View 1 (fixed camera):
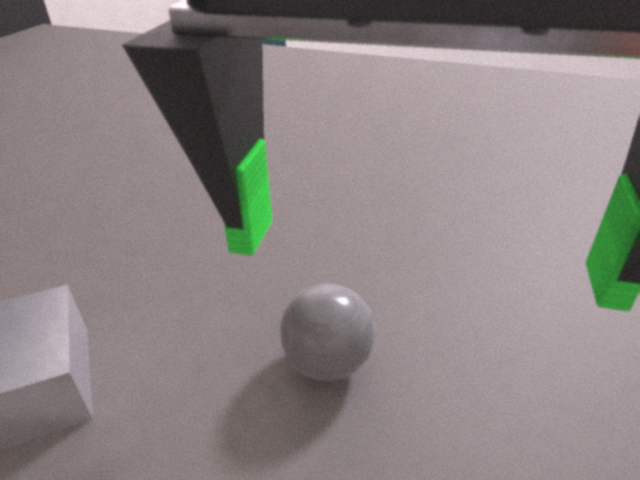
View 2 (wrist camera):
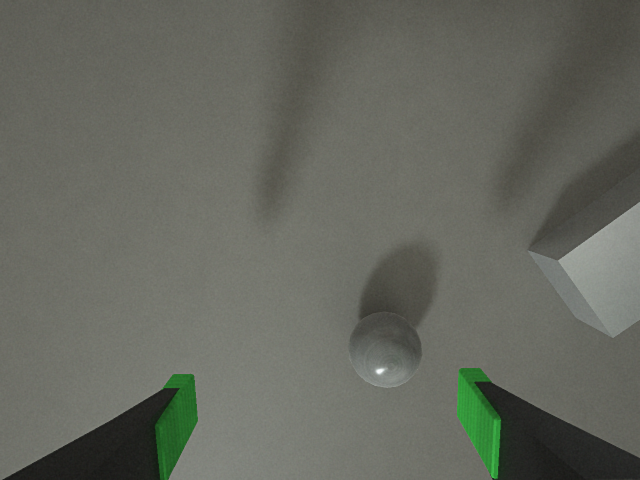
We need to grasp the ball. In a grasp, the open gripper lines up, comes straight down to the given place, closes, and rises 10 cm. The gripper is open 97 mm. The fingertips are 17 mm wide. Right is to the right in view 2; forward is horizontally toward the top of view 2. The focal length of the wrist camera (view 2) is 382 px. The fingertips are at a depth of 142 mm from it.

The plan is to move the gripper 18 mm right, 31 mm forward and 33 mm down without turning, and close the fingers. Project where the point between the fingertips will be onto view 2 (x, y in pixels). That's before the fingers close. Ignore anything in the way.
(366, 289)

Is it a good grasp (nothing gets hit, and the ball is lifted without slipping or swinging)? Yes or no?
No

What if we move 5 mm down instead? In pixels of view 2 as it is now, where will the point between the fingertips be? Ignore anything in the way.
(326, 388)

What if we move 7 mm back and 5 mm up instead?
(326, 420)

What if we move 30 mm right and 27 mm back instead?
(405, 461)

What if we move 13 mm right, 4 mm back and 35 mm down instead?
(354, 360)

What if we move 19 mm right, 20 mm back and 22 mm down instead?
(369, 409)

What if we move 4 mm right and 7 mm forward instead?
(337, 379)

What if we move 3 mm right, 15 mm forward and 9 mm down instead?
(333, 346)

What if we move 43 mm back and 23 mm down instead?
(325, 454)
